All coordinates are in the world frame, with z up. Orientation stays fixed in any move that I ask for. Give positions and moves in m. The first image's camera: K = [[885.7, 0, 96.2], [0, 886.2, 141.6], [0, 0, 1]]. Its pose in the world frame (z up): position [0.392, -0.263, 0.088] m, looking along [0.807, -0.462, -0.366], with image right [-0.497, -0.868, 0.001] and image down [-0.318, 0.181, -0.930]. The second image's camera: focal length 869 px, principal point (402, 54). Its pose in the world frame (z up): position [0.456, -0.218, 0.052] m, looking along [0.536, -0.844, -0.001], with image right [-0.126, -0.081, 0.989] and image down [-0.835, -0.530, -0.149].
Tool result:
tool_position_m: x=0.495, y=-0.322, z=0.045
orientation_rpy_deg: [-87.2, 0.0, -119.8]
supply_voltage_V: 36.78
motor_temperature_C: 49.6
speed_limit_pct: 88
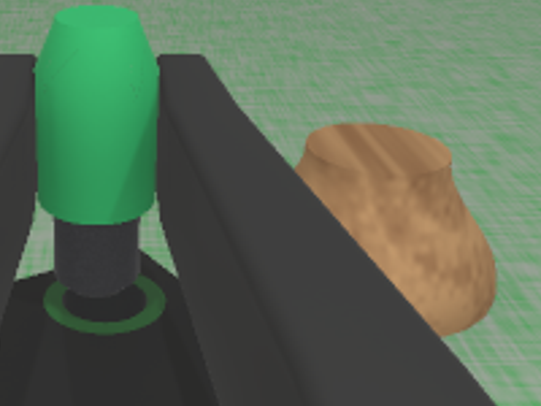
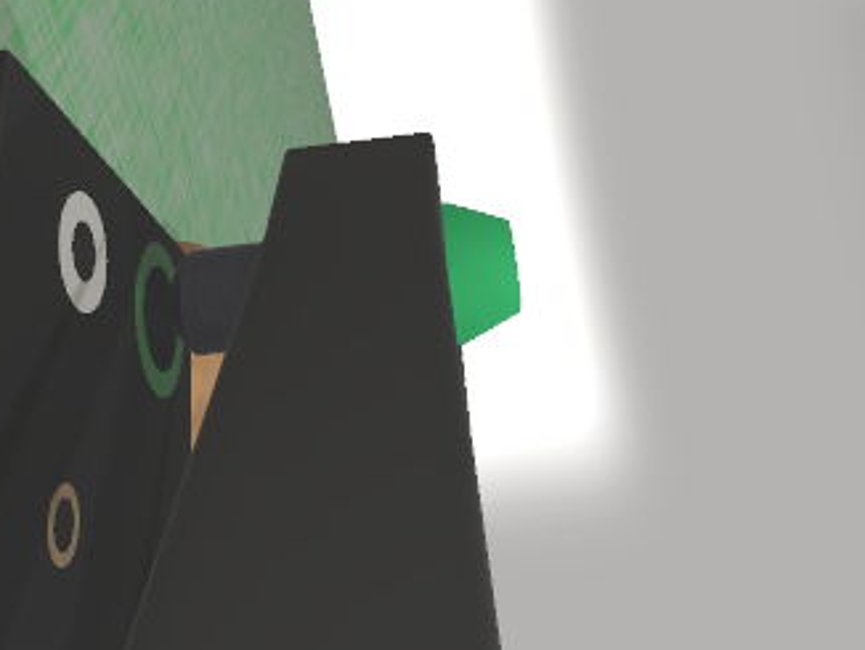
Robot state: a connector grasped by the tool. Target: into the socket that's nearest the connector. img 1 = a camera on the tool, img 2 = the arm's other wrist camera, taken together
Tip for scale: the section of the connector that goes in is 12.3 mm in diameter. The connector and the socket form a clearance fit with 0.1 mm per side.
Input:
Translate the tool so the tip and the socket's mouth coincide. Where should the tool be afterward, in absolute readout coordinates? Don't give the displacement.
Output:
x=0.494, y=-0.323, z=0.042
